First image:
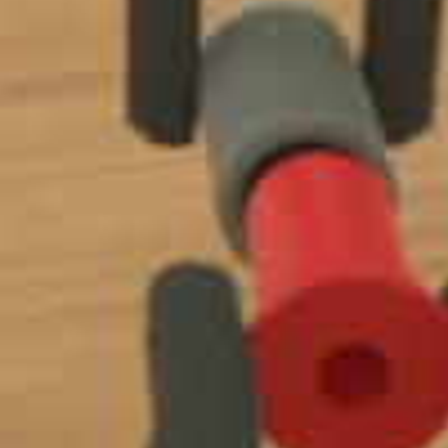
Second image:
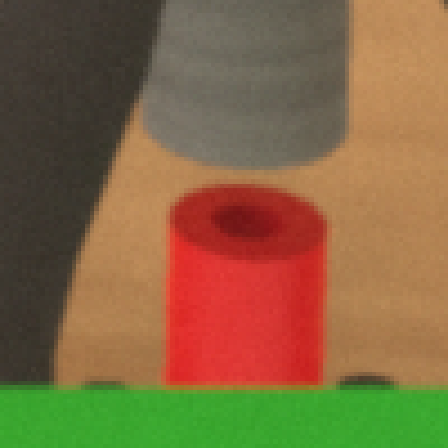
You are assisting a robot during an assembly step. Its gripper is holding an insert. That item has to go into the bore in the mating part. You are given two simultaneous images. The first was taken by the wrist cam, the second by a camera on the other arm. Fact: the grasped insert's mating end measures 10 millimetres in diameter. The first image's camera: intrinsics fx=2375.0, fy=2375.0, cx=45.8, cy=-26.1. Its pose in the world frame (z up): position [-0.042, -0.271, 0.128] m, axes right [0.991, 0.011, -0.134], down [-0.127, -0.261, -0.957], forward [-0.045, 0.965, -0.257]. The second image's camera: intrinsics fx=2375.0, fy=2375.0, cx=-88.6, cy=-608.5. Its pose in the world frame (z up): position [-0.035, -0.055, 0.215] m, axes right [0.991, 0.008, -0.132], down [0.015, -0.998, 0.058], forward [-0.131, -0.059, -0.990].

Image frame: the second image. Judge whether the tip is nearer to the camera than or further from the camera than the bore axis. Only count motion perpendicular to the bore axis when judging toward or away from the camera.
nearer

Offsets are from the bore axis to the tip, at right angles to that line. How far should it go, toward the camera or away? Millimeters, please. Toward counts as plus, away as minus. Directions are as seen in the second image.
-1.4 mm

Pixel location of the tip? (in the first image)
(319,219)

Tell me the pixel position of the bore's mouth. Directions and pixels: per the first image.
(307,205)

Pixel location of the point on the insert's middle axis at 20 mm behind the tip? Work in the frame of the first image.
(350,363)

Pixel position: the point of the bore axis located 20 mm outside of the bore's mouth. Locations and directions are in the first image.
(339,333)

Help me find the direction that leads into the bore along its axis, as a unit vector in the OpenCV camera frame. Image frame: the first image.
[0.00, -0.32, 0.95]

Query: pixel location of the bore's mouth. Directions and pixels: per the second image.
(243,127)

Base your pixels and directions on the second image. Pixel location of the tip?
(248,221)

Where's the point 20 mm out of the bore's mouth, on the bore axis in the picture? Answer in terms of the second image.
(238,423)

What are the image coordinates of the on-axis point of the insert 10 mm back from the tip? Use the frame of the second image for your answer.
(243,367)

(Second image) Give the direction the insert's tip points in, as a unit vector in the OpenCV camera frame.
[0.01, -0.99, -0.15]

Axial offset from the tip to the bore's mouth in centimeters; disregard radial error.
0.56 cm

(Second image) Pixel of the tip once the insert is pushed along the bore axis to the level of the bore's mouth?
(249,137)

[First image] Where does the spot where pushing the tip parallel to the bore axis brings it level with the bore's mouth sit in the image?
(310,187)
